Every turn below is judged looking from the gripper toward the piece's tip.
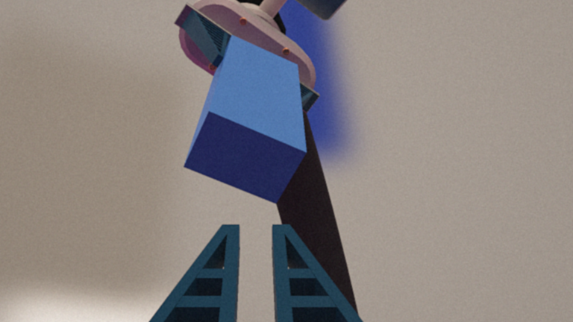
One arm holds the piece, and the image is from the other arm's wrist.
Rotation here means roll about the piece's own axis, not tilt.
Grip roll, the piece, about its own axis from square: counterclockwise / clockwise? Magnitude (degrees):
Clockwise, 11°

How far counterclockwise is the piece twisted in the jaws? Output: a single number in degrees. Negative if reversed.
-11
